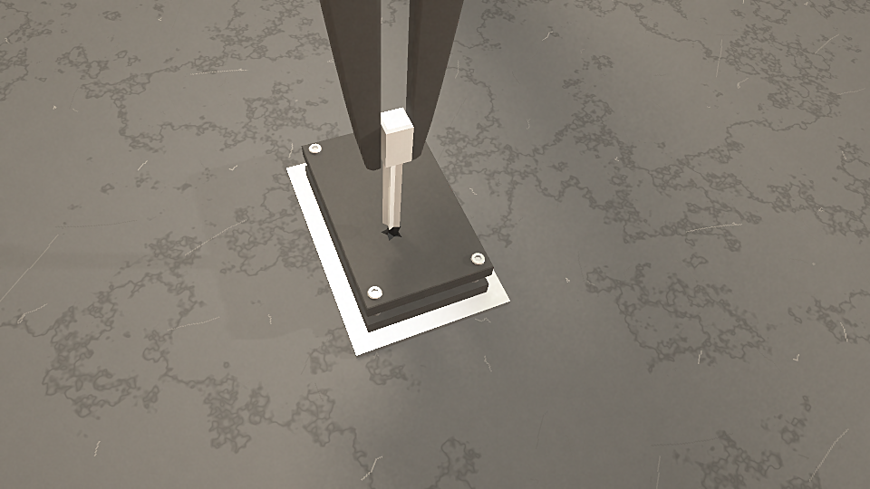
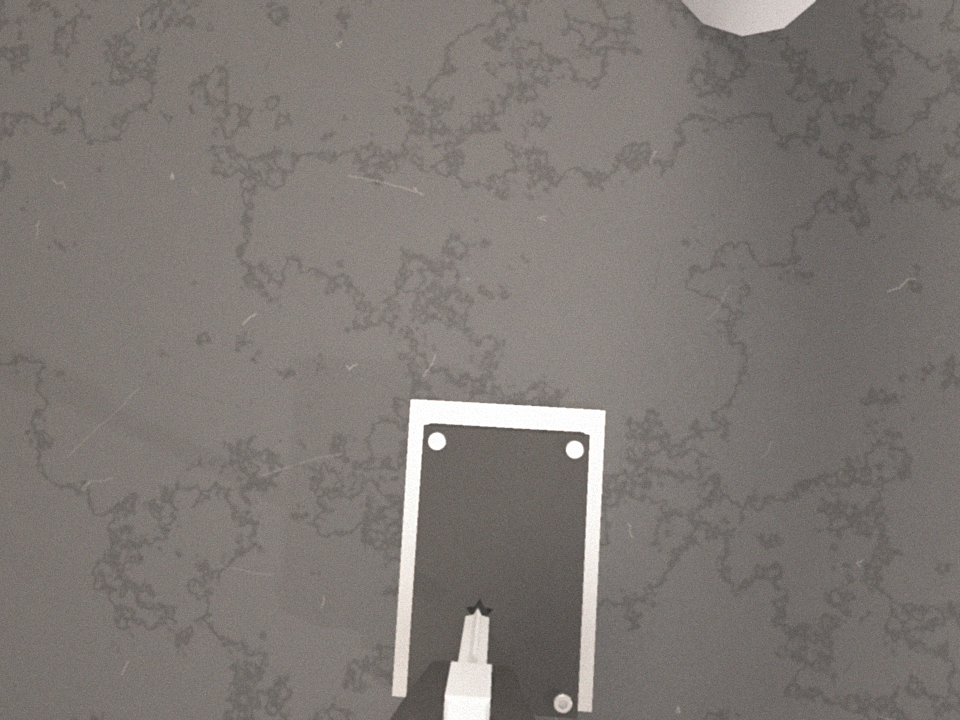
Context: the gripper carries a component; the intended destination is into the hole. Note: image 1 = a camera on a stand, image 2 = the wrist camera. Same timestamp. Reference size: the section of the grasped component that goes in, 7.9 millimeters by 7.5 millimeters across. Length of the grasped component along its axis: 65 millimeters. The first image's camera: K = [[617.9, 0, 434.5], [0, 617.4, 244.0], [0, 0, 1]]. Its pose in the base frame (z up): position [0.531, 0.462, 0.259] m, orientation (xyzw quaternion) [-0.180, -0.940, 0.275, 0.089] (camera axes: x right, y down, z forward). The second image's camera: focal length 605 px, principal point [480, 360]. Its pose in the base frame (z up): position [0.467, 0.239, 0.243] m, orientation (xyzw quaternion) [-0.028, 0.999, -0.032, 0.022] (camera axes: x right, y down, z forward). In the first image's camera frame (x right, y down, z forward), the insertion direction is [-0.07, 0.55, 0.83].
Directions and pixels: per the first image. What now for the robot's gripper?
It's lined up and straight, so push it straight in.
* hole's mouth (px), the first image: [392, 231]
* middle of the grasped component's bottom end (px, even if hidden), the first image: [391, 223]
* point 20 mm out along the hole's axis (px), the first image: [392, 205]
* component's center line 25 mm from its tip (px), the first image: [392, 188]
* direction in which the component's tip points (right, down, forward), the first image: [-0.08, 0.55, 0.83]
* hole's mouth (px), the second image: [479, 613]
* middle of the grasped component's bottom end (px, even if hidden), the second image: [477, 620]
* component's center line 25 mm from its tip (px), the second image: [473, 650]
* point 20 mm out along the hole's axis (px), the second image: [476, 635]
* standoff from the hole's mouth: 6.9 mm
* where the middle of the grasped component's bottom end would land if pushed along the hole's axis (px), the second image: [478, 613]
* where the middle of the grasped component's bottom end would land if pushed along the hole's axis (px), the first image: [391, 232]
